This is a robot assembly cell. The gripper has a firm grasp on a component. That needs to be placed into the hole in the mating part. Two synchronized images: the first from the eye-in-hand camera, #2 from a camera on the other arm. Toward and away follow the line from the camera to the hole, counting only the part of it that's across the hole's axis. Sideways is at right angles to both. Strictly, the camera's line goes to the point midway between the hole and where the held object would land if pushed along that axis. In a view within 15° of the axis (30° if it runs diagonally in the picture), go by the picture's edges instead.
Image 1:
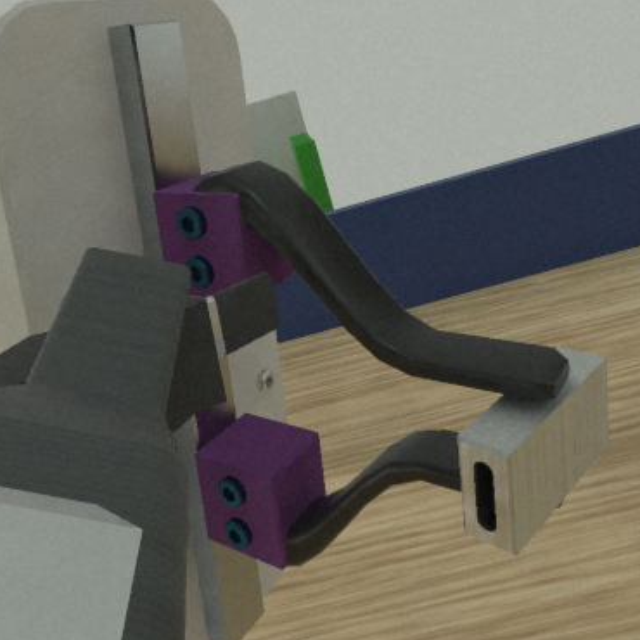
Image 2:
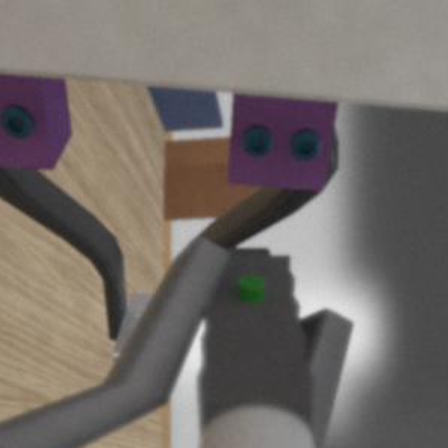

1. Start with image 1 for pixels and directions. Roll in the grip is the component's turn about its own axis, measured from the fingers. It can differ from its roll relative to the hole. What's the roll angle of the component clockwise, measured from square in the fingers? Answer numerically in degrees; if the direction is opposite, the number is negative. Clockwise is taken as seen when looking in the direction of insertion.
-31.6
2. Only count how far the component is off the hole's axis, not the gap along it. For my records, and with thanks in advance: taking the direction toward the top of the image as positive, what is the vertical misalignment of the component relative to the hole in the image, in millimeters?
+33 mm
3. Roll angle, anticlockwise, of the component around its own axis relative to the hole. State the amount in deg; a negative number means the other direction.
4.6
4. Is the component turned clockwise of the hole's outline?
No.
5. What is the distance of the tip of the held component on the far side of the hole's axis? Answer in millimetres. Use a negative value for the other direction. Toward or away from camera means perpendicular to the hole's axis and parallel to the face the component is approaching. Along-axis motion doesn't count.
9
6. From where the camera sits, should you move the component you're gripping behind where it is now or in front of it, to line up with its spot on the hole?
In front
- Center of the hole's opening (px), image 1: (485, 496)
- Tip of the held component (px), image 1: (271, 299)
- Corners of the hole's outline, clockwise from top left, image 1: (475, 461), (490, 467), (494, 531), (479, 524)
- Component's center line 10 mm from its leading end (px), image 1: (216, 326)
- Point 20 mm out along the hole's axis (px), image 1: (381, 604)
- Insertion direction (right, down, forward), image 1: [0.72, -0.24, 0.65]
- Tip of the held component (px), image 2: (248, 251)
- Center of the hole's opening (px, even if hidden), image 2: (144, 369)
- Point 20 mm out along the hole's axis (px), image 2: (129, 432)
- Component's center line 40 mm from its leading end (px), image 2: (253, 383)
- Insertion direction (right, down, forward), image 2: [-0.02, -0.56, 0.83]
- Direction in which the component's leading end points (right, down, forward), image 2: [-0.02, -0.56, 0.83]
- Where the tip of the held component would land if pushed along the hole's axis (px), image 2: (247, 247)
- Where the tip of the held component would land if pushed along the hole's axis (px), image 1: (281, 294)
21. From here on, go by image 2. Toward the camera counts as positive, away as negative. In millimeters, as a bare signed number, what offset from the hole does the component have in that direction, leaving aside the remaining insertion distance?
30
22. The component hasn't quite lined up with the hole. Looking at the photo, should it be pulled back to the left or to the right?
It should be pulled back to the left.
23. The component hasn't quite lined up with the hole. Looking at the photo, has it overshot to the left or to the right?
It has overshot to the right.
